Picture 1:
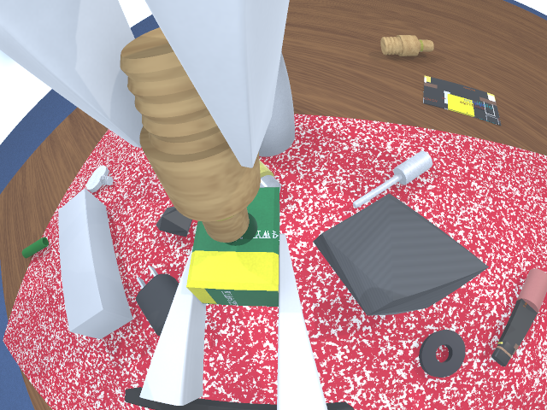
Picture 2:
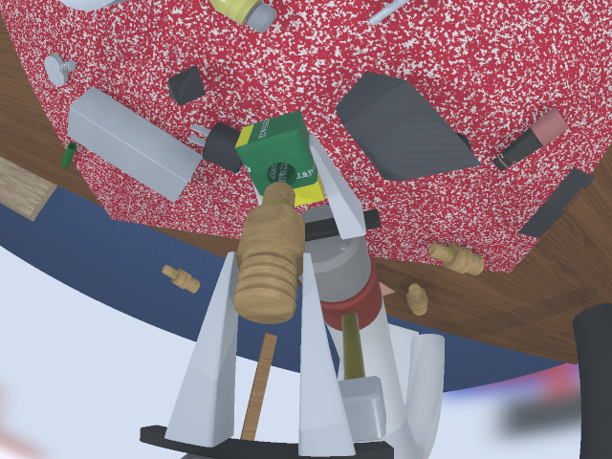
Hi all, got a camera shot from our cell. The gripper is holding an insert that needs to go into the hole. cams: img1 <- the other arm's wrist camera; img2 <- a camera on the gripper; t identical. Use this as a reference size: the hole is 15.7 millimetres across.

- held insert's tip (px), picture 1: (228, 226)
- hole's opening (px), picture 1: (237, 227)
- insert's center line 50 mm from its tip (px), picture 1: (191, 102)
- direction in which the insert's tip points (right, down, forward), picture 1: [0.03, 0.59, 0.81]
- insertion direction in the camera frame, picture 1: [0.03, 0.58, 0.81]
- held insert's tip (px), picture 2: (280, 192)
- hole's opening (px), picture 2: (281, 175)
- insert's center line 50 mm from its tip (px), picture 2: (268, 274)
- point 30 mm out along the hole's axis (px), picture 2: (276, 216)
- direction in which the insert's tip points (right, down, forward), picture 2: [0.03, -0.72, 0.69]
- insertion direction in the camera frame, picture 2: [0.02, -0.72, 0.69]
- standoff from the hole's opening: 8.0 mm
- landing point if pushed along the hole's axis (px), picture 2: (281, 182)
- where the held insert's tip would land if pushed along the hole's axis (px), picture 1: (231, 237)
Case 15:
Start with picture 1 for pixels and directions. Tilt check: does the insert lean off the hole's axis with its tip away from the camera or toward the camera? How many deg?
toward, 1 deg
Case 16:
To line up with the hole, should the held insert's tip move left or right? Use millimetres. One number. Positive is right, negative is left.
+3.1
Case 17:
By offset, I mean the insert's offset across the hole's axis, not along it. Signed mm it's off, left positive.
3.1 mm
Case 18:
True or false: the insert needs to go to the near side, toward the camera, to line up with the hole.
False
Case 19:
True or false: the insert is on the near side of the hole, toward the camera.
True
